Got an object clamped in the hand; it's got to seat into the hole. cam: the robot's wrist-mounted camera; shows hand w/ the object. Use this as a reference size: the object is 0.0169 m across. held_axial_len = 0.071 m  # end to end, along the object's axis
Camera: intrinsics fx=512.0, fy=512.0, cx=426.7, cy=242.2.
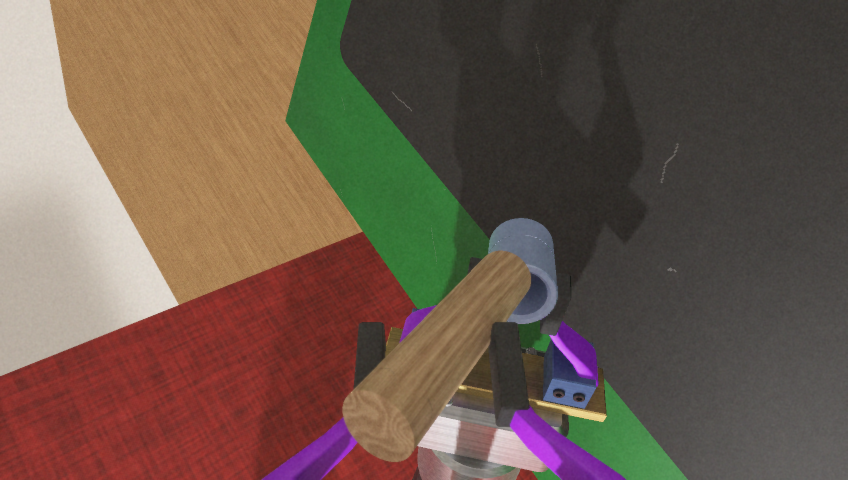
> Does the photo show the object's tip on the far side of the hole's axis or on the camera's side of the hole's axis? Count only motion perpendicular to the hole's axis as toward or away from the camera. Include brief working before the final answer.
Leading end at (504, 275), hole at (520, 295)
Gap along the axis ≈ 6.2 mm
Pushed straight in, it lands at (505, 265)
Its miss has a component of 29.7 px towards the camera
Scale that way ≈ 2.57 px/mm
Offset = 29.7 / 2.57 = 11.6 mm
Answer: Camera's side

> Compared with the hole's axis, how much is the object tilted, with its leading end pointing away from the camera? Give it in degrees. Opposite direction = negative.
6

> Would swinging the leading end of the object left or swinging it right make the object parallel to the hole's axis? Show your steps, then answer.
Leading end at (504, 275)
50 mm back along its center line: (428, 366)
If it were straight, that would be at (497, 397)
The difference has a component of 69.8 px left
At about 4.38 px/mm, that's 69.8 / 4.38 = 15.9 mm
Its back end leans asin(15.9 / 50) = 19° that way, so its leading end points right
Answer: Left

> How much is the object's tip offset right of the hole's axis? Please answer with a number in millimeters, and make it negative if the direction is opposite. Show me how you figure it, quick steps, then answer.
Leading end at (504, 275), hole at (520, 295)
Gap along the axis ≈ 6.2 mm
Pushed straight in, it lands at (505, 265)
Its miss has a component of 15.8 px left
Scale that way ≈ 3.13 px/mm
Offset = 15.8 / 3.13 = 5.0 mm
Answer: -5.0

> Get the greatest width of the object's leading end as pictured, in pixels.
55

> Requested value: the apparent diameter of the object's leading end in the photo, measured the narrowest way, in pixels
45

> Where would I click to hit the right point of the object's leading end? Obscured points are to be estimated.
(531, 281)

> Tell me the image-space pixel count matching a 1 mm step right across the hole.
3.1

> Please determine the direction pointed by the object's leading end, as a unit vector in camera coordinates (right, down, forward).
[0.47, -0.36, 0.80]

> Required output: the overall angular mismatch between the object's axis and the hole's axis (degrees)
20
